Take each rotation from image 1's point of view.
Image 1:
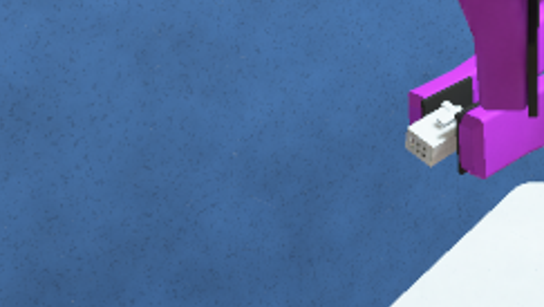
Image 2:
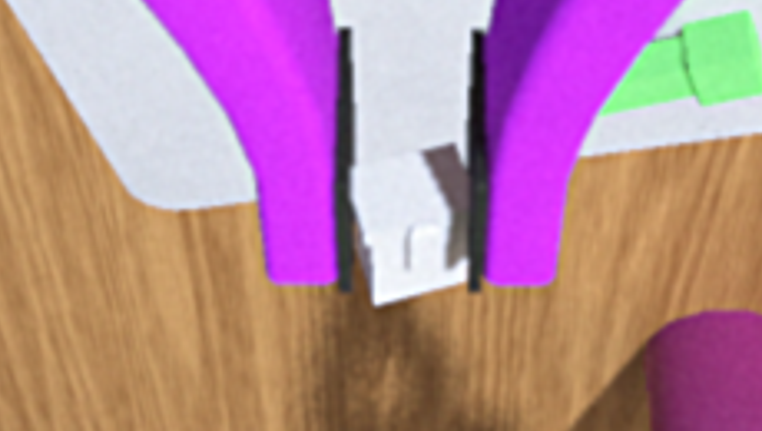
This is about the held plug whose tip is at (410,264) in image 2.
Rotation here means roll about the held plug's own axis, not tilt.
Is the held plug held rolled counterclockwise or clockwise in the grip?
Clockwise
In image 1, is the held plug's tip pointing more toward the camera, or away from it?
Toward
